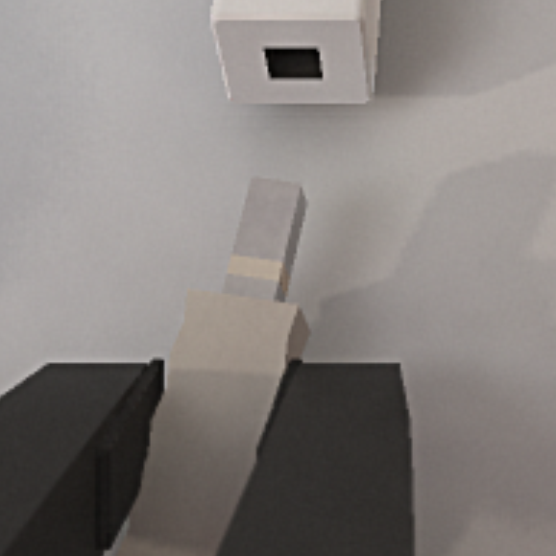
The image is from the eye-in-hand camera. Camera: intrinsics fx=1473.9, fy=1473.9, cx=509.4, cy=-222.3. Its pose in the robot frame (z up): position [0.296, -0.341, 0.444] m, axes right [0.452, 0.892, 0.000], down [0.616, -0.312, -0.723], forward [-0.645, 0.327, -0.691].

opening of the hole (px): [293, 63]
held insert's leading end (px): [280, 189]
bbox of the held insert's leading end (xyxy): [251, 176, 307, 201]
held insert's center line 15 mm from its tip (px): [232, 386]
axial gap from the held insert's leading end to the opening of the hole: 11.2 mm
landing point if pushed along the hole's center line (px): [295, 70]
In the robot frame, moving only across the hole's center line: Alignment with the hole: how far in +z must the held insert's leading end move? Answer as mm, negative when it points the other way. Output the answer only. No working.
1.1
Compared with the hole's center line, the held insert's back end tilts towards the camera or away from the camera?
away
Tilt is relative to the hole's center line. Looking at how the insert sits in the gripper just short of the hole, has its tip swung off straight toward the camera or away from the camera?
Its tip has swung 12° toward the camera.
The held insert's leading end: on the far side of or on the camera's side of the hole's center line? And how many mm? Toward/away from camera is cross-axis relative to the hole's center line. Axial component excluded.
1.0 mm to the far side
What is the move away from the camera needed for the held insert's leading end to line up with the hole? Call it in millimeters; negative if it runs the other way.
-1.0
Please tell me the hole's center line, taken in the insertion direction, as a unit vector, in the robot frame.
[-0.89, 0.45, 0.00]
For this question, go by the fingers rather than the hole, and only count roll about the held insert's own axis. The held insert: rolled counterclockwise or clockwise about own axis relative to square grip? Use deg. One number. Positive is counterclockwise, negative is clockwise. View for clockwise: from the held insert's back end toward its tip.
1
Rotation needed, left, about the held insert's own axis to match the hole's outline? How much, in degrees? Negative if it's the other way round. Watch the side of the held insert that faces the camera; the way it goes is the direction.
0
